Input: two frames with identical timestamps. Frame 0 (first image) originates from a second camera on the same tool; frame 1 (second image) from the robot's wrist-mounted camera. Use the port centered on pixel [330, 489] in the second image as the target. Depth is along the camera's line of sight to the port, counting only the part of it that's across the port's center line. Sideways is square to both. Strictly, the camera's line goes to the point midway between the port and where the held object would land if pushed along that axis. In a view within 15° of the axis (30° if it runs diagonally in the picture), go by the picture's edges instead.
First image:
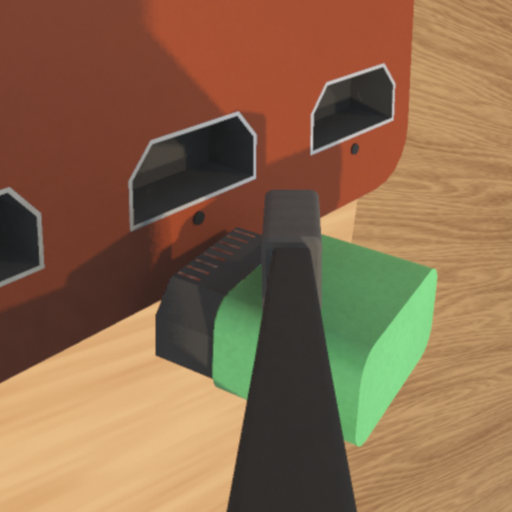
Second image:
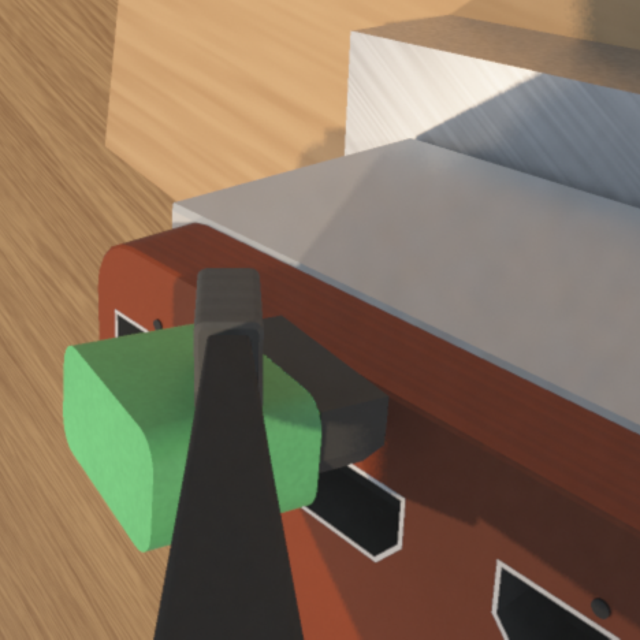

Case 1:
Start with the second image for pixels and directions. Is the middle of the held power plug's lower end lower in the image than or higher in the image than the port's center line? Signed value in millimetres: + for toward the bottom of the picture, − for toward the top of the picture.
-10.7
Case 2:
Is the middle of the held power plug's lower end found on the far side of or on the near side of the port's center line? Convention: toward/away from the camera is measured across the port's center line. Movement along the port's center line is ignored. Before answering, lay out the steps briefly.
The second image: leading end at (329,389), port at (330,489)
The first image: leading end at (203,281), port at (197,164)
Let g be the gap along the axis, d the offset away from the second image's camera, and s the offset downward in the second image
s ≈ -10.7 mm
In the second image it looks -5.6 mm out along the axis: 0.81 g + 0.59 d + 0.03 s = -5.6
In the first image it looks 15.2 mm across the axis (down is positive): -0.96 d - 0.29 s = 15.2
Solving: g = 2.7 mm, d = -12.6 mm
Answer: near side
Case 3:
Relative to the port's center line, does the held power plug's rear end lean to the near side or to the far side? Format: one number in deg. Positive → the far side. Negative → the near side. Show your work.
If it were straight, the held power plug would be seen about 52° from end-on
It's seen about 58° from end-on
Its rear end leans 58 - 52 = 6° to the far side, so its leading end points to the near side
Answer: 6
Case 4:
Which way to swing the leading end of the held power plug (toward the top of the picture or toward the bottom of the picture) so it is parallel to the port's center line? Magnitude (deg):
up, 10°
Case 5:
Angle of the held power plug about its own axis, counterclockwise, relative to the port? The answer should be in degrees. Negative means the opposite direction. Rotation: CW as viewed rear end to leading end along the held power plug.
1
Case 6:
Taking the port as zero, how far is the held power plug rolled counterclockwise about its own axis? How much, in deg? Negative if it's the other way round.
1
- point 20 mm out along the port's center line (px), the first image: (308,202)
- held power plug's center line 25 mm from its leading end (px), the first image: (365,339)
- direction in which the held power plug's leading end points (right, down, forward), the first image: [-0.88, -0.19, 0.44]
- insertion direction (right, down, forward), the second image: [0.77, -0.17, 0.62]
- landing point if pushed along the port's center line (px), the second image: (344,382)
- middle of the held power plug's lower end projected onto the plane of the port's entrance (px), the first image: (190,275)
